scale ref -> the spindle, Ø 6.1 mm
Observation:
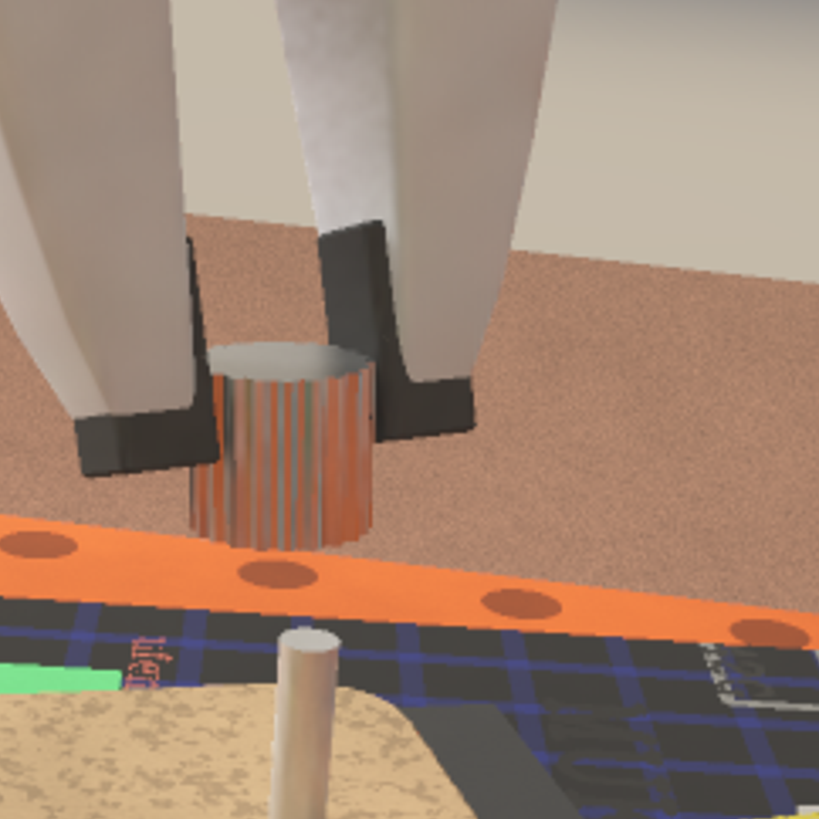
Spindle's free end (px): (309, 639)
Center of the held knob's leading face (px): (280, 525)
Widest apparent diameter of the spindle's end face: 60 px
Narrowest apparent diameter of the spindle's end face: 23 px
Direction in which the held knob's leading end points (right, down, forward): [-0.02, 0.90, 0.44]
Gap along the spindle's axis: 0.013 m
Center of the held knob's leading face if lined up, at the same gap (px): (317, 519)
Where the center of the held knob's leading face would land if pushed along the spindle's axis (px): (273, 647)
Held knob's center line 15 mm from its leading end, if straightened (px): (289, 373)
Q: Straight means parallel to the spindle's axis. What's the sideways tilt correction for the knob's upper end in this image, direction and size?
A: Right, 3°
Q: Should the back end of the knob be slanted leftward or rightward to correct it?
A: It should be slanted rightward.
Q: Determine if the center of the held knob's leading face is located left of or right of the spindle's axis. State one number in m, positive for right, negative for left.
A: -0.004
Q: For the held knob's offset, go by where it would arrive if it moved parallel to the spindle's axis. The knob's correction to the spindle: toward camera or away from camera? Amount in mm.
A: Away from camera, 3 mm.
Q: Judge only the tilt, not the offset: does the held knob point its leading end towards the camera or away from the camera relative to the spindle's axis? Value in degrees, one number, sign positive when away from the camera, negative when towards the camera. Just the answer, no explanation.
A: -3
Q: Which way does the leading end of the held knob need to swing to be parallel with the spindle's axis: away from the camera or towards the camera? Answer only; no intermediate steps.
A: Away
